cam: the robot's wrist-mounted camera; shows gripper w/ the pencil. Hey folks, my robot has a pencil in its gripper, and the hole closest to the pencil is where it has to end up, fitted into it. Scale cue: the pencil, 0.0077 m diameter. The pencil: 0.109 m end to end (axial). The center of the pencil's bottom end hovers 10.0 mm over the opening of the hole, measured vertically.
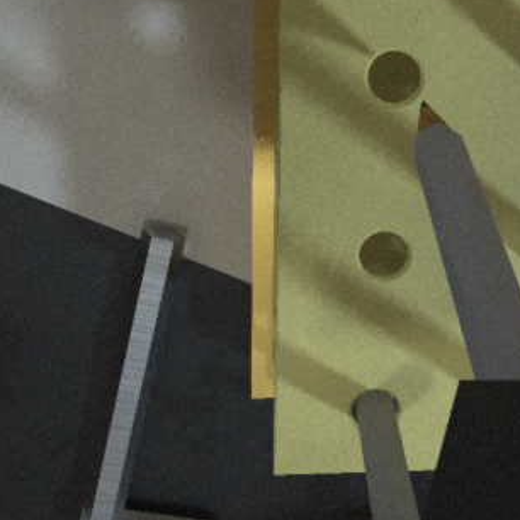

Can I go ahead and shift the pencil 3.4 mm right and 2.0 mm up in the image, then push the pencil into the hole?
No. That move goes the wrong way. Tilt the pencil's back end 6° up in the image, pivoting on its leading end. Move the pencil 3.4 mm left and 2.0 mm up in the image. Then push it straight in.
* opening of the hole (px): (394, 78)
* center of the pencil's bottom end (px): (423, 103)
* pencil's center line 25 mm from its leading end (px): (443, 165)
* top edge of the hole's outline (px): (393, 51)
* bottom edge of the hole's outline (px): (396, 104)
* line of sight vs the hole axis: 14°
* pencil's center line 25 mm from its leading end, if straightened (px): (447, 145)
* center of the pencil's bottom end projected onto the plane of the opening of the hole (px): (415, 89)
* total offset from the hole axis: 3.9 mm
